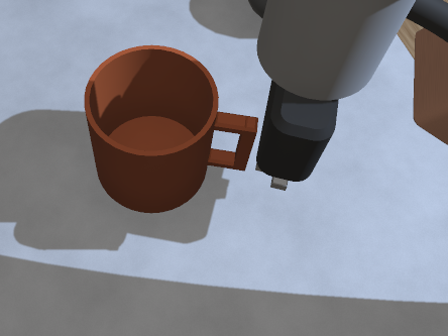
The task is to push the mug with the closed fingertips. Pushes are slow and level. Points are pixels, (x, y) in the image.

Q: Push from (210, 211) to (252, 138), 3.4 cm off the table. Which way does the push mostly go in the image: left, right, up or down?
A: up

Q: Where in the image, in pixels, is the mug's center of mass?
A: (159, 138)

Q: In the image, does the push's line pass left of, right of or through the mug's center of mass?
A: Right of it

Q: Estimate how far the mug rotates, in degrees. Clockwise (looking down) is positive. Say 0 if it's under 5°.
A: -33
